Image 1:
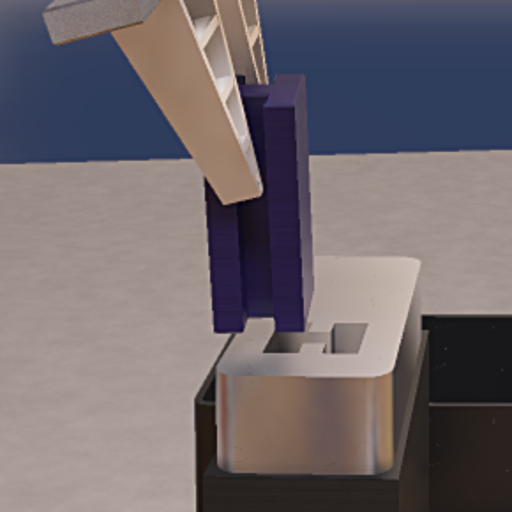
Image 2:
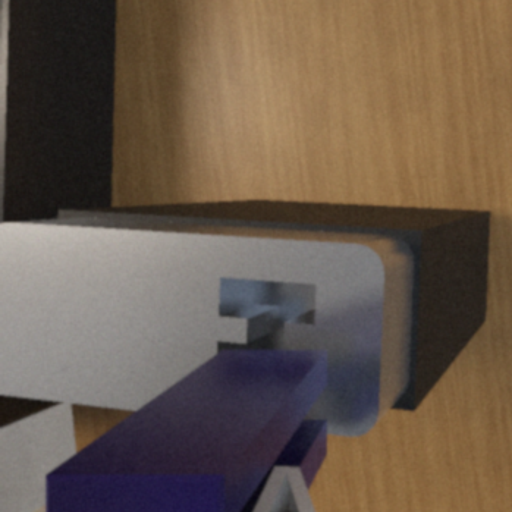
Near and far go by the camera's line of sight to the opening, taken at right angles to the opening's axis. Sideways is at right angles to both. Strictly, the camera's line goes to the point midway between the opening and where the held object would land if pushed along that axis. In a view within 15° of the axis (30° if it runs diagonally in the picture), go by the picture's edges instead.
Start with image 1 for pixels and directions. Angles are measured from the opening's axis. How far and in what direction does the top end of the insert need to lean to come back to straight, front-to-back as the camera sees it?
11° away from the camera
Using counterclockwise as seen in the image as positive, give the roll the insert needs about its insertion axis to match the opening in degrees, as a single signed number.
-2
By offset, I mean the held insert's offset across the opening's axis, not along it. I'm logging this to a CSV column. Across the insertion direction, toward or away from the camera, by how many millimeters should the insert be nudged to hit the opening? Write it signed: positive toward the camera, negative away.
-5
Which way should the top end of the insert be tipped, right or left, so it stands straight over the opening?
It should be tipped right.
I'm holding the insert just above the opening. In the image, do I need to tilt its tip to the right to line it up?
No
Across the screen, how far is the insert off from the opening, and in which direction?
11 mm to the left
